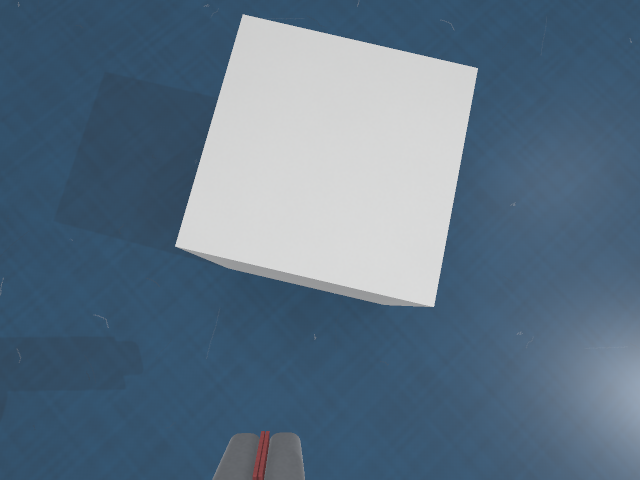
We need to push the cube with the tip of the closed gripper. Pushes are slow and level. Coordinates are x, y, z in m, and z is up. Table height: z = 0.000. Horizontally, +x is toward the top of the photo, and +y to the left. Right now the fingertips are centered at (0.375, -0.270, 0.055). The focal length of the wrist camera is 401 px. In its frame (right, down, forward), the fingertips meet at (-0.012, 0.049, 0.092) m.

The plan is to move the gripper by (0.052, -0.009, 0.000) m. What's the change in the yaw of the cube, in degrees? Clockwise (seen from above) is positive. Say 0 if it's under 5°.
0
